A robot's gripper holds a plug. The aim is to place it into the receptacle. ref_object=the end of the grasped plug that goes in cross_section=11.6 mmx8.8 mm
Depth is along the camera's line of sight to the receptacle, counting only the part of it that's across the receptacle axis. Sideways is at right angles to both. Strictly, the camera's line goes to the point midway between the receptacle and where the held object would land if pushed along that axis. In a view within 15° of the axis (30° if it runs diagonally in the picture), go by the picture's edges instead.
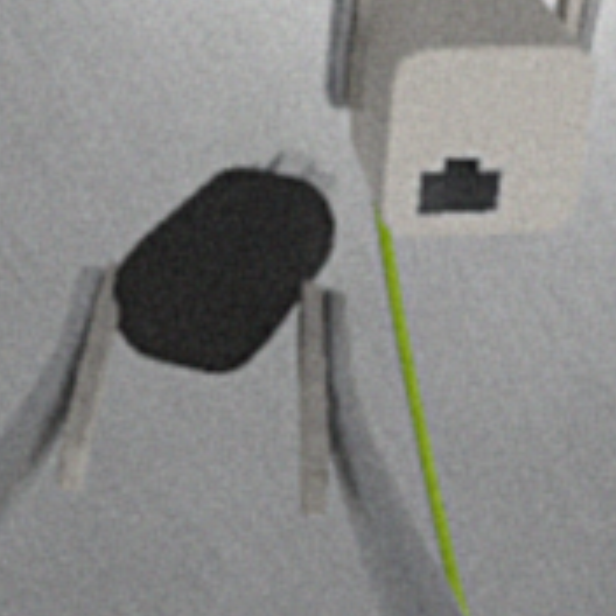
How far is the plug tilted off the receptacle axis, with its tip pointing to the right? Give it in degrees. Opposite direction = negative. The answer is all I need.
17
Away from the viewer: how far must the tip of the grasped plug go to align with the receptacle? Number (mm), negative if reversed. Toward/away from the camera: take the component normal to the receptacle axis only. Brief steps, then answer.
Tip at [296, 189], receptacle at [459, 192]
Gap along the axis ≈ 4.1 mm
Pushed straight in, it lands at [291, 174]
Its miss has a component of 80.3 px toward the viewer
Scale that way ≈ 5.99 px/mm
Offset = 80.3 / 5.99 = 13.4 mm
Final answer: 13.4
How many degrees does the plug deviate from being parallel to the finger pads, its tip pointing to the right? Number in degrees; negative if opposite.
16
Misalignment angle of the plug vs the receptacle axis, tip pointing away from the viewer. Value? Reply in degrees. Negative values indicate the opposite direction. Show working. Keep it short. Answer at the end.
Tip at [296, 189]
30 mm back along its center line: [231, 260]
If it were straight, that would be at [338, 320]
The difference has a component of 77.7 px toward the viewer
At about 7.02 px/mm, that's 77.7 / 7.02 = 11.1 mm
Its rear end leans asin(11.1 / 30) = 22° that way, so its tip points away from the viewer
Final answer: 22
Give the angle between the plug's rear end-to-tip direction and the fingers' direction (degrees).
17°
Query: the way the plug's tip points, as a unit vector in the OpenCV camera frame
[0.29, -0.11, 0.95]
